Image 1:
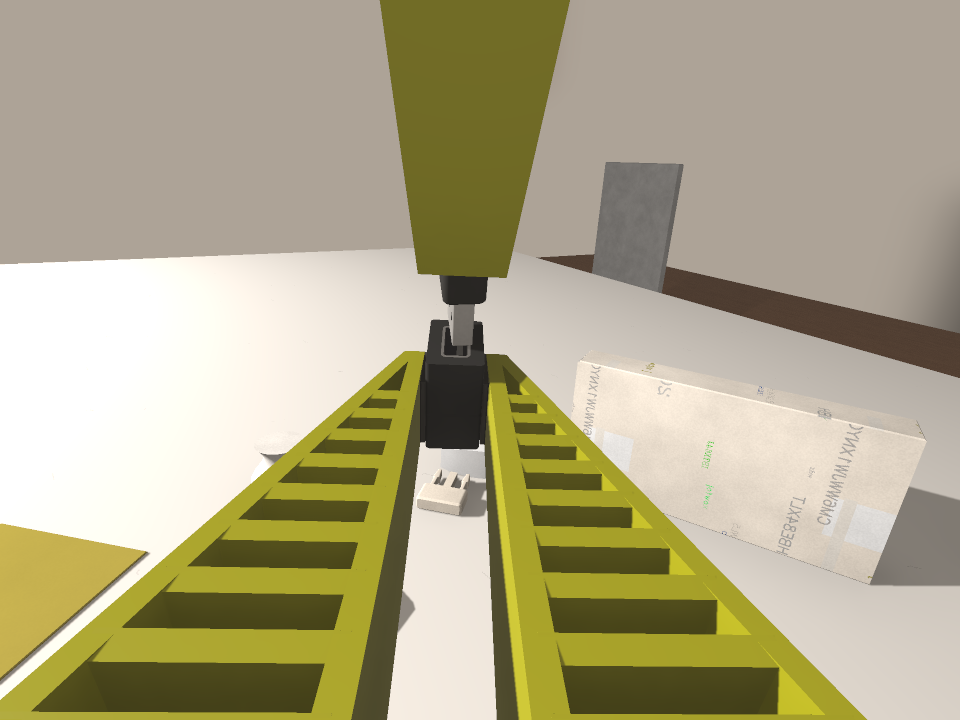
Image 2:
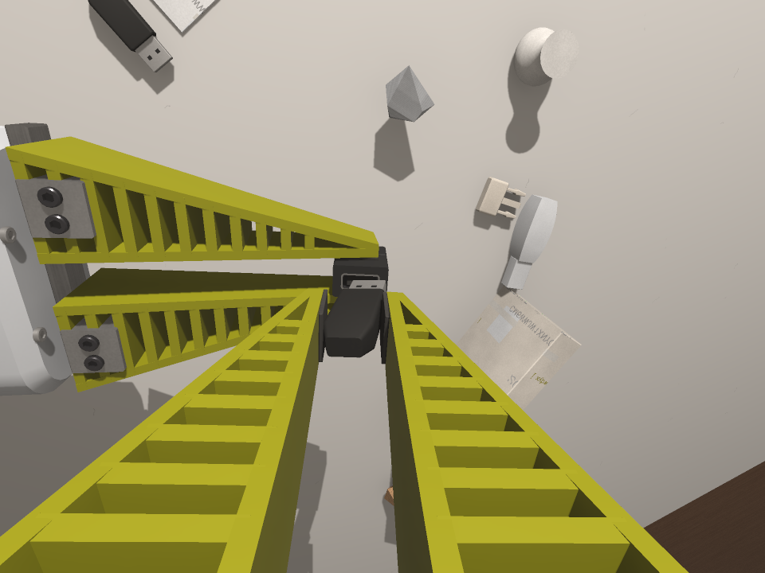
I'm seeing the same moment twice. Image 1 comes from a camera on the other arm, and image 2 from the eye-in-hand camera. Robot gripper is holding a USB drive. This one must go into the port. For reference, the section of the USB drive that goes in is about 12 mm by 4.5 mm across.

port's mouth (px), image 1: (456, 341)
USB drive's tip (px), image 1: (459, 329)
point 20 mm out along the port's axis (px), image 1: (459, 256)
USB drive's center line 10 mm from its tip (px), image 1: (461, 293)
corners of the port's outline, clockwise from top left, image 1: (445, 327), (467, 328), (467, 356), (443, 355)
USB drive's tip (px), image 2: (369, 285)
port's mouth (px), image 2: (360, 282)
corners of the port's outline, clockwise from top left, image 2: (342, 274), (378, 276), (377, 289), (342, 288)
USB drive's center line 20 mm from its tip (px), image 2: (359, 310)
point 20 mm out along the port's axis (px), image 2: (359, 307)
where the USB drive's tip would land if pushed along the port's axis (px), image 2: (369, 284)
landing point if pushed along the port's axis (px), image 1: (459, 333)

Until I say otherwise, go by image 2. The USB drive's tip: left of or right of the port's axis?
right

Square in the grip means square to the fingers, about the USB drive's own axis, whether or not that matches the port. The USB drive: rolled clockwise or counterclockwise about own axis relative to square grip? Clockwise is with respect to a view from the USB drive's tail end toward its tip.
counterclockwise

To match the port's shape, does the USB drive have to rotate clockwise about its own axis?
yes

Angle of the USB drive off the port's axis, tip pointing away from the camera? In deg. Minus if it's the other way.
1

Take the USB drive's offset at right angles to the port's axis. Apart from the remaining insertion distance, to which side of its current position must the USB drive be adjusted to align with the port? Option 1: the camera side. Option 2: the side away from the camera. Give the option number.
1

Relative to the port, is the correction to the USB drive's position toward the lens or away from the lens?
Toward the lens

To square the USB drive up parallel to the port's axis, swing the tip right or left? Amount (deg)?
10 deg left

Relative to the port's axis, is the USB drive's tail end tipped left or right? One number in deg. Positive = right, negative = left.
-10

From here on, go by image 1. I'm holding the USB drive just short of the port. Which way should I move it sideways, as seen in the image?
Left.
